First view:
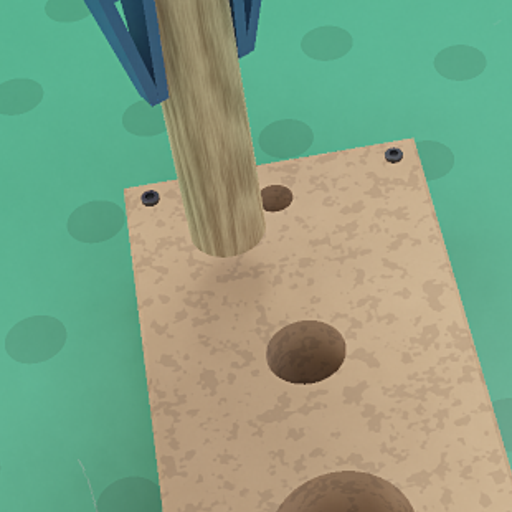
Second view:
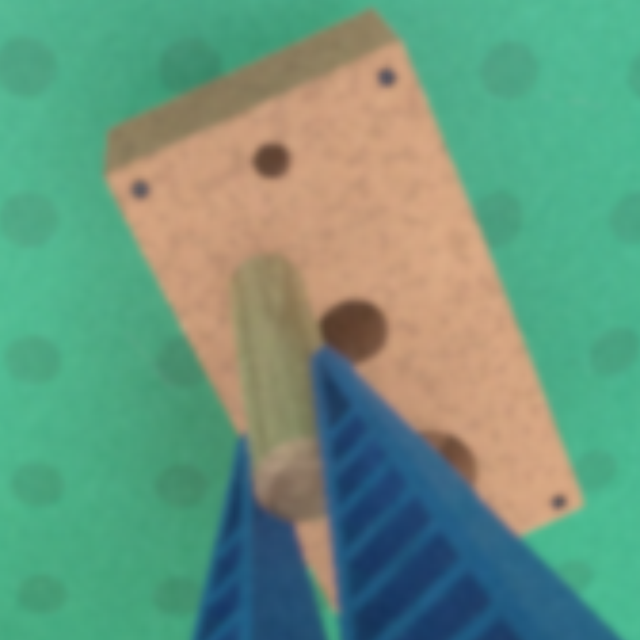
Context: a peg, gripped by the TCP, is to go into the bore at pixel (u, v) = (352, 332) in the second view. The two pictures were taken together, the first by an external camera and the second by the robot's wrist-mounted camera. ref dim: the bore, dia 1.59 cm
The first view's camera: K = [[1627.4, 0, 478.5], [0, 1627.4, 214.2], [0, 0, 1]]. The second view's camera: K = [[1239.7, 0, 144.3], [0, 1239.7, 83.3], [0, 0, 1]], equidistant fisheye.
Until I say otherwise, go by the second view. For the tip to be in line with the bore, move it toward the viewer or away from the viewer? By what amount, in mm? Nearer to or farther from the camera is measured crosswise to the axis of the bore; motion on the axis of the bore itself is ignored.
away, 21.9 mm
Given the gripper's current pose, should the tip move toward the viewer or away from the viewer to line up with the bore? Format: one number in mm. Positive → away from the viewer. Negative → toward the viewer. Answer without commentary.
21.9
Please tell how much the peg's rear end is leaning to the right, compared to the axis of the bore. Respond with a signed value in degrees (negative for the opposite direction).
0
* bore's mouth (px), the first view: (306, 351)
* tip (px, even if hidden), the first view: (229, 235)
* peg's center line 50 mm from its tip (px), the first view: (193, 50)
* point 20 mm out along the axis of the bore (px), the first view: (296, 287)
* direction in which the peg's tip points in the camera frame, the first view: [0.01, 0.67, 0.74]
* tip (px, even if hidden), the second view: (265, 284)
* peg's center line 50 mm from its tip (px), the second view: (293, 415)
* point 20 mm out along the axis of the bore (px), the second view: (367, 378)
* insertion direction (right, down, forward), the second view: [0.00, -0.27, 0.96]
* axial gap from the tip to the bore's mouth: 11.7 mm
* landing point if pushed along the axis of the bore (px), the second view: (260, 261)
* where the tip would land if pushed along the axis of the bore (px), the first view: (236, 272)
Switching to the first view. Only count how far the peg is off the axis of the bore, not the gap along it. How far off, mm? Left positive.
11.1 mm
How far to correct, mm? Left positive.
-11.1 mm
